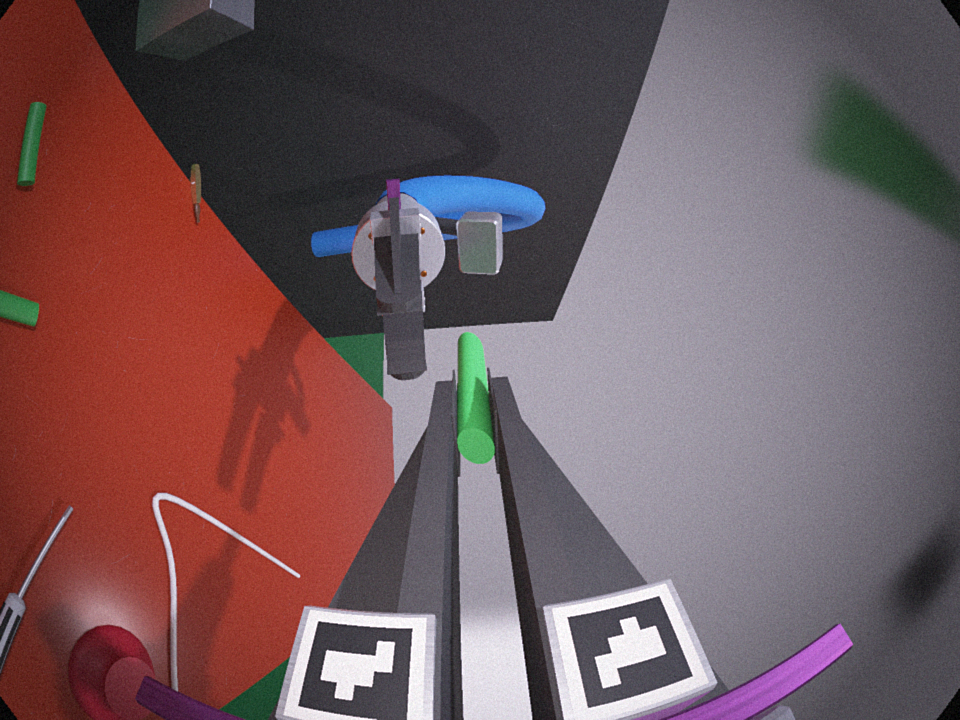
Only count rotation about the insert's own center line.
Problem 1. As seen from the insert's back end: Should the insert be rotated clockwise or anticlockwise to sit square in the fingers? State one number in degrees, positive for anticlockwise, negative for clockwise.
-15
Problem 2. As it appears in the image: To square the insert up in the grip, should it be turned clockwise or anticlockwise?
Clockwise
